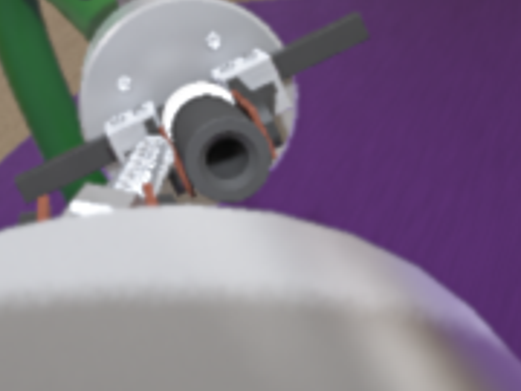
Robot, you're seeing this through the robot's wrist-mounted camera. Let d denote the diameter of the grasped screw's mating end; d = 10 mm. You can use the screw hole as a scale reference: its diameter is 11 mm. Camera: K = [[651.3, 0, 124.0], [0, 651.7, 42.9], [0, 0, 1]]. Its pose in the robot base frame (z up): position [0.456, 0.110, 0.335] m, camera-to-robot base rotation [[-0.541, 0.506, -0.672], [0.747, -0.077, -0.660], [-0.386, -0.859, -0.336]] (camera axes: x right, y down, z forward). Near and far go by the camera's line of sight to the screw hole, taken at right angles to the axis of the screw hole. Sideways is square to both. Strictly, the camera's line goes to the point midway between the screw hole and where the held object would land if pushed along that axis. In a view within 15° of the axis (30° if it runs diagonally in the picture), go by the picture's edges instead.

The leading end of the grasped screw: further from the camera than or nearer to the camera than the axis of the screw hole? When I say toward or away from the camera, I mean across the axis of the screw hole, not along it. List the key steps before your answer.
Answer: Leading end at (154,155), screw hole at (228,160)
Gap along the axis ≈ 3.7 mm
Pushed straight in, it lands at (152,150)
Its miss has a component of 44.3 px nearer to the camera
Scale that way ≈ 3.97 px/mm
Offset = 44.3 / 3.97 = 11.2 mm
So: Nearer

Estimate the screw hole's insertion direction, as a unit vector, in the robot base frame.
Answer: [-0.70, -0.68, -0.22]

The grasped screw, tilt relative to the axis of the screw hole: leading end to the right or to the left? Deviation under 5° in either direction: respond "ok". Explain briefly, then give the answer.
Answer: Leading end at (154,155)
30 mm back along its center line: (126,201)
If it were straight, that would be at (168,199)
The difference has a component of 39.0 px to the left
At about 5.19 px/mm, that's 39.0 / 5.19 = 7.5 mm
Its tail end leans asin(7.5 / 30) = 14° that way, so its leading end points to the right
So: Right

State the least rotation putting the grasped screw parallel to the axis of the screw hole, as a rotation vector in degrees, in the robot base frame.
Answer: [-6, 1, 15]
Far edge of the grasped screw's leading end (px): (163,173)
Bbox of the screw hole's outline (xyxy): [206, 138, 251, 182]
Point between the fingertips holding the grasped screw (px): (99,225)
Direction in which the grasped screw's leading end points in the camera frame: [0.22, -0.13, 0.97]
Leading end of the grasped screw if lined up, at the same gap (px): (232,165)
